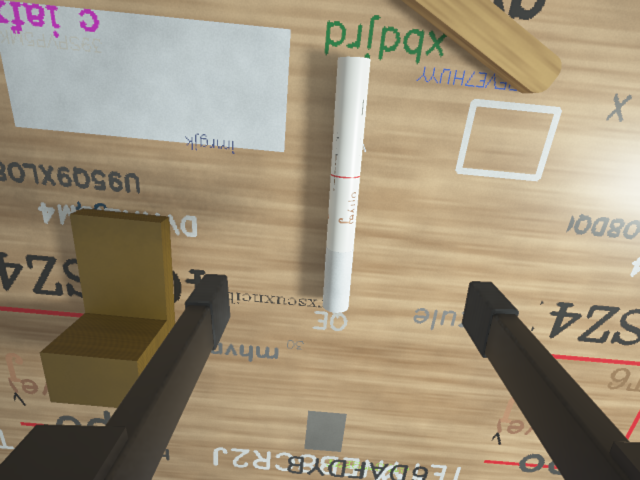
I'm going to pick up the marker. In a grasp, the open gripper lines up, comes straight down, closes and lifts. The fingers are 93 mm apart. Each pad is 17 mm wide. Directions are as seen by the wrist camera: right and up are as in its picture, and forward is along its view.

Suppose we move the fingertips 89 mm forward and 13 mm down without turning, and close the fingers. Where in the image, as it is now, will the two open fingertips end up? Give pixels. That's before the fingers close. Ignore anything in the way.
(263, 295) and (408, 299)

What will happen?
It's held firmly, and lifts cleanly.

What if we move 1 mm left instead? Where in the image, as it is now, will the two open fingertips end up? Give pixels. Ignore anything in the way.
(225, 296) and (461, 303)

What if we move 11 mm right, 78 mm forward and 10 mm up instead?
(280, 259) and (431, 263)

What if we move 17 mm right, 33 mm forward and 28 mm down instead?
(280, 343) and (471, 348)

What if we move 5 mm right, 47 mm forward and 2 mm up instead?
(260, 279) and (437, 284)
